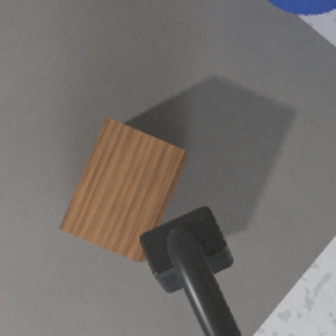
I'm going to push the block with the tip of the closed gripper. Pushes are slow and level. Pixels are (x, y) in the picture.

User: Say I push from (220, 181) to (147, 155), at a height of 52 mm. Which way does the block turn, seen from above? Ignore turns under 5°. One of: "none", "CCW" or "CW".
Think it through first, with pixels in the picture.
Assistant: In the picture, it goes mostly left.
The center of mass is at (125, 191).
The push's line passes above the center of mass.
Pushing left, above the center of mass, turns it counterclockwise.
Answer: CCW
